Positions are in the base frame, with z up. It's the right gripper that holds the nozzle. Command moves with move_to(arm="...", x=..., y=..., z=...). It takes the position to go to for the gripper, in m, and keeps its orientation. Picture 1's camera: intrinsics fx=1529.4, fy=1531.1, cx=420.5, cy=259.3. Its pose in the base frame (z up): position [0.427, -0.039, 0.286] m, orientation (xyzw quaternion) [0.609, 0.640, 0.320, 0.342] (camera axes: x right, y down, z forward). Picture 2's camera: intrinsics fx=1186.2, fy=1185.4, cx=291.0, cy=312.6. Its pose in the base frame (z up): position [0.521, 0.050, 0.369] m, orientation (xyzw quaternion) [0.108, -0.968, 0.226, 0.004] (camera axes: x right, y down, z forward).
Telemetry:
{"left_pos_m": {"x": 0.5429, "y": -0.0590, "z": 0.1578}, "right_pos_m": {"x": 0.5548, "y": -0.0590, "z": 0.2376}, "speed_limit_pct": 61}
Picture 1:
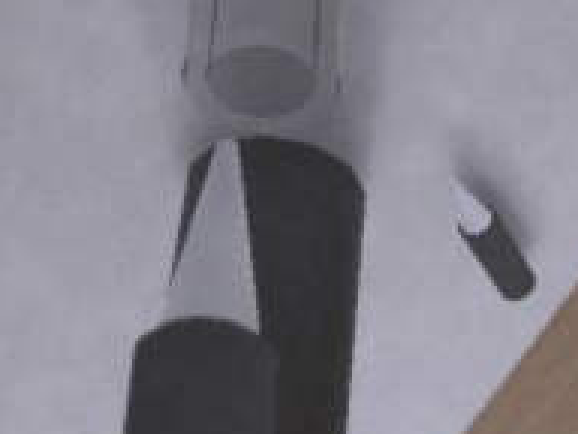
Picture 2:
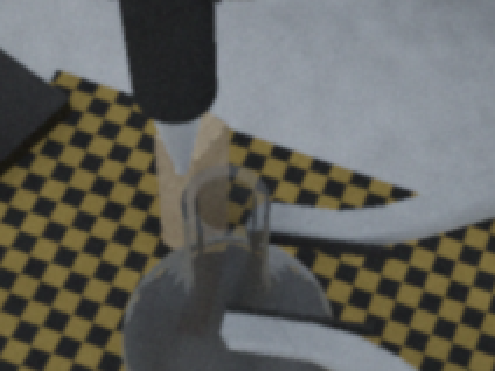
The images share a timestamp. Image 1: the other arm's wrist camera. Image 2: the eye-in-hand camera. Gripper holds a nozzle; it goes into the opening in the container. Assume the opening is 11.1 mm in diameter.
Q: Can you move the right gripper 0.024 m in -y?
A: move_to(arm="right", x=0.5548, y=-0.0830, z=0.2376)

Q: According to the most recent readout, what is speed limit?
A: 61%
